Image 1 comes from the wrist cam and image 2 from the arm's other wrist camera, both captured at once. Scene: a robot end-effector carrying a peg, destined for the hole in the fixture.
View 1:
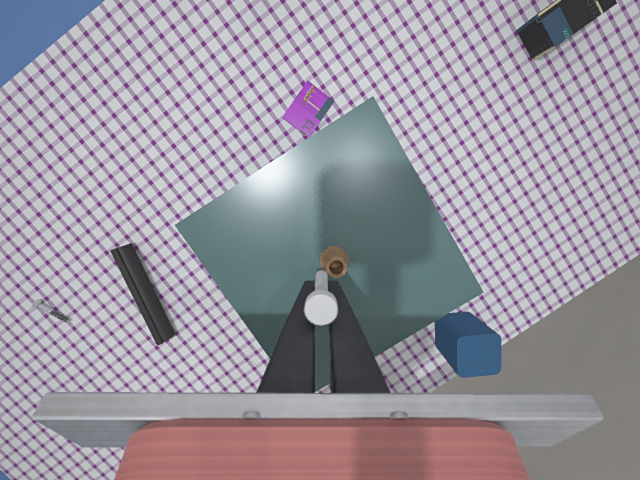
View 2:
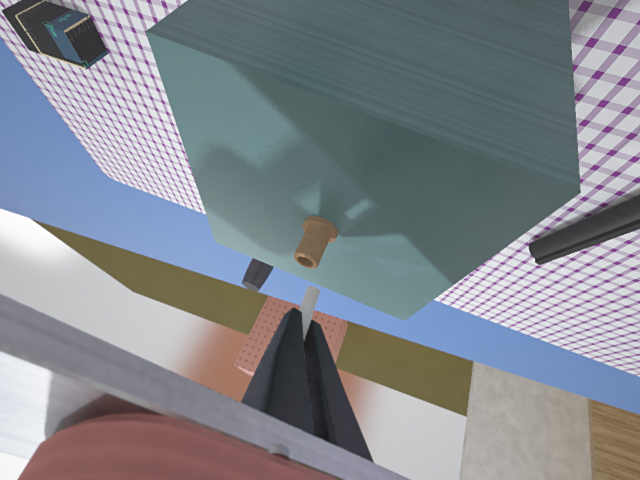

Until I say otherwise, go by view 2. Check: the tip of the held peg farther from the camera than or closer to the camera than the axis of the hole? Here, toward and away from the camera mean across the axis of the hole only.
Farther
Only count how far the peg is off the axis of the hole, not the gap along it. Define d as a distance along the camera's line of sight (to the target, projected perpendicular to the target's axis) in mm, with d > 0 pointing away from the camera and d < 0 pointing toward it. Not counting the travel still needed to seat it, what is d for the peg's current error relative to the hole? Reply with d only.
2
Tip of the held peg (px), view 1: (321, 276)
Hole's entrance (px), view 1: (336, 267)
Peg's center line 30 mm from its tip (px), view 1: (321, 308)
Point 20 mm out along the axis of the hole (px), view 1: (340, 281)
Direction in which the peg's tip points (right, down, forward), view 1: [0.01, -0.22, 0.97]
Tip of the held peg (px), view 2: (313, 289)
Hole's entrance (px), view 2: (305, 261)
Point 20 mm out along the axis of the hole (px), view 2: (281, 314)
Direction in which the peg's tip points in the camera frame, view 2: [0.29, -0.80, 0.53]
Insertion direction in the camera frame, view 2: [0.36, -0.79, 0.49]
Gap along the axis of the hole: 0.007 m
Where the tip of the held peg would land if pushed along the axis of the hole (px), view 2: (321, 271)
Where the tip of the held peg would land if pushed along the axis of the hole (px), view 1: (320, 271)
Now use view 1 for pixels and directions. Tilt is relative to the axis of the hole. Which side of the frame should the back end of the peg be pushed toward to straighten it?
Right
